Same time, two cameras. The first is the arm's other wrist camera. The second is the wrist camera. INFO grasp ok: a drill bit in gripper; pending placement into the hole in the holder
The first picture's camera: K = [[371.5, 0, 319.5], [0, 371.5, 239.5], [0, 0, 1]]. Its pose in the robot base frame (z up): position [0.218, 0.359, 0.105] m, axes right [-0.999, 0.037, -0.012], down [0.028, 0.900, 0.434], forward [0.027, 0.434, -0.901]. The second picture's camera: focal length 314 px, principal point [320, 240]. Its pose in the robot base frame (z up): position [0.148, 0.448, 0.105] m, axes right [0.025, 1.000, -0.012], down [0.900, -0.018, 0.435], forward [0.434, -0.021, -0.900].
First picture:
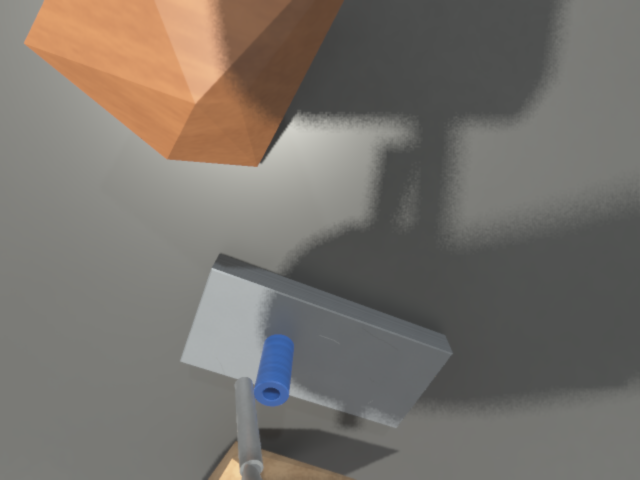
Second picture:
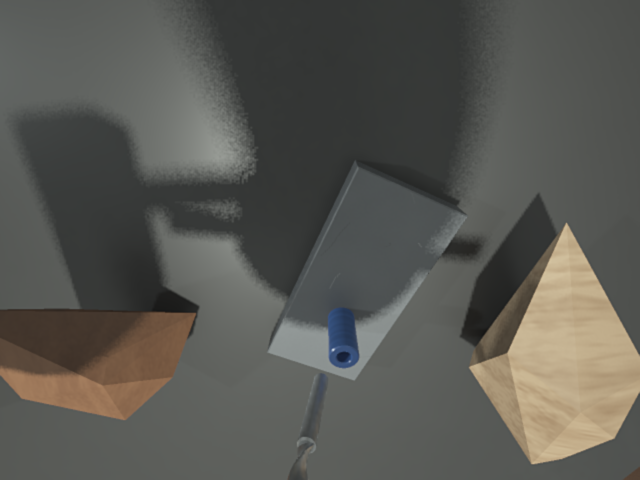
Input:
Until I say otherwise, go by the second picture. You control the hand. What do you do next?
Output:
Tilt the drill bit's tail end 7 degrees to the right and 16 degrees away from the viewer, pivoting on its leading end. Move the drill bit 0.0085 m to the right and 0.0070 m toward the viewer. Then guide it straight in.
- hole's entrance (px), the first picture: [271, 394]
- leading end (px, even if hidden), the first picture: [243, 383]
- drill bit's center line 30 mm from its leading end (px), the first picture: [251, 468]
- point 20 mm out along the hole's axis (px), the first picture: [261, 454]
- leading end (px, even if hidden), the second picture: [321, 378]
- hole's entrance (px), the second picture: [344, 357]
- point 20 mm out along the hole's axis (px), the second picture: [347, 407]
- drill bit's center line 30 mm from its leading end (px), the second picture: [306, 445]
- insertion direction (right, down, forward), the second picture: [0.01, -0.43, 0.90]
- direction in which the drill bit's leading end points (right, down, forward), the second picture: [0.14, -0.18, 0.97]
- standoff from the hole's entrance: 0.0031 m
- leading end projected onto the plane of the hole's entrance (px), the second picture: [321, 372]
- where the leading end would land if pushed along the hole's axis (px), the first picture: [245, 375]
